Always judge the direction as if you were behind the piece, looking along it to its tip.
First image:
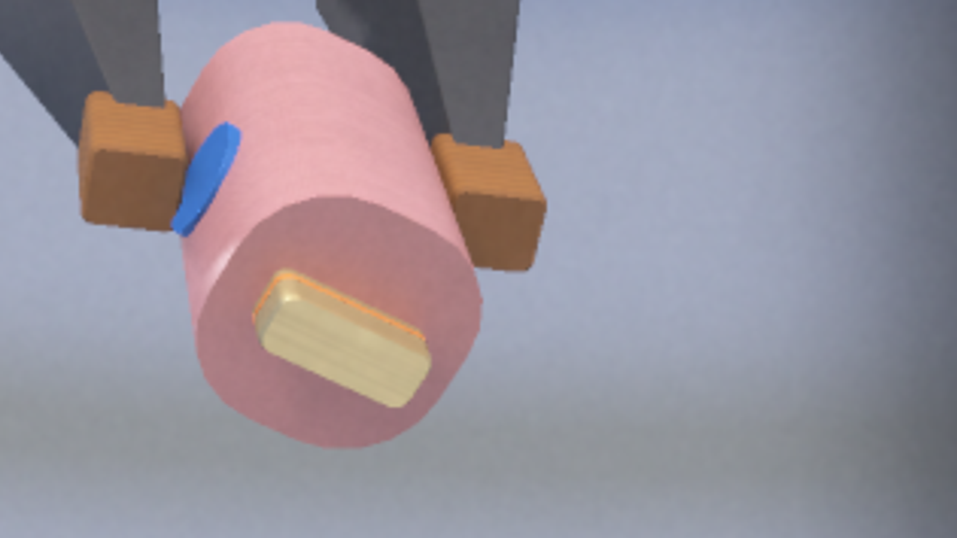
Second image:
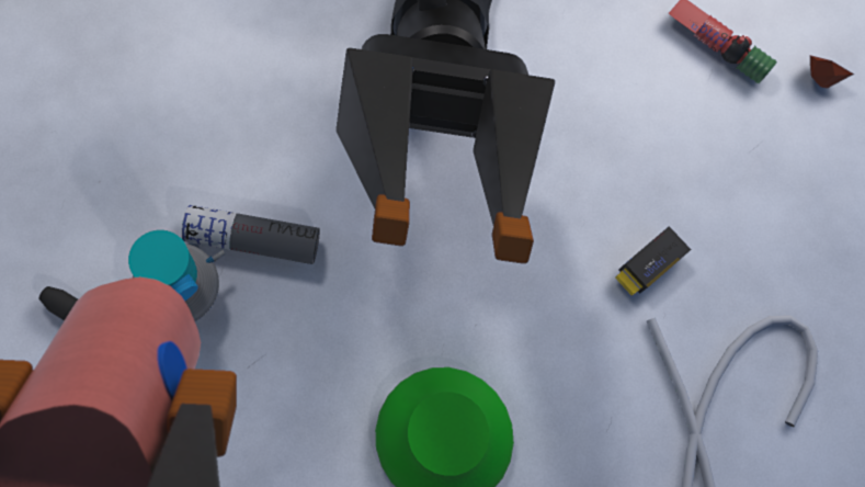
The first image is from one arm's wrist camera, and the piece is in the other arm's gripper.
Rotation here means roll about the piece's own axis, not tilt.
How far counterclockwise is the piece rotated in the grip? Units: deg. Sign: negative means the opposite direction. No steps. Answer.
20
